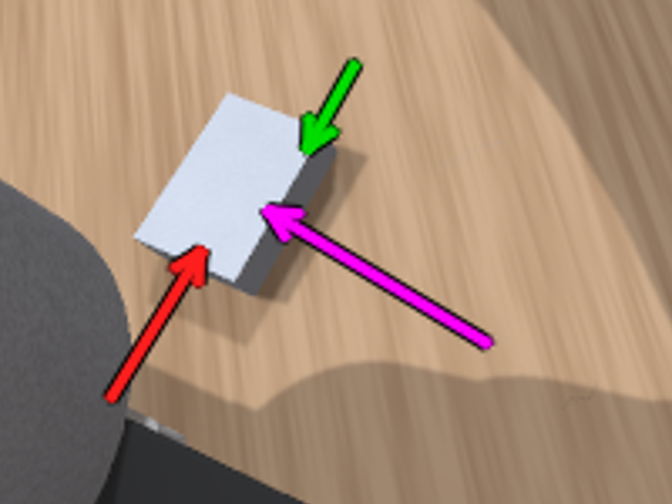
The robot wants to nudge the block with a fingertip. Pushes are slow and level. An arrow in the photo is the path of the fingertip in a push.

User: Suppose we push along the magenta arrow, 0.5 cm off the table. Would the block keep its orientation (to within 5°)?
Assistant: Yes
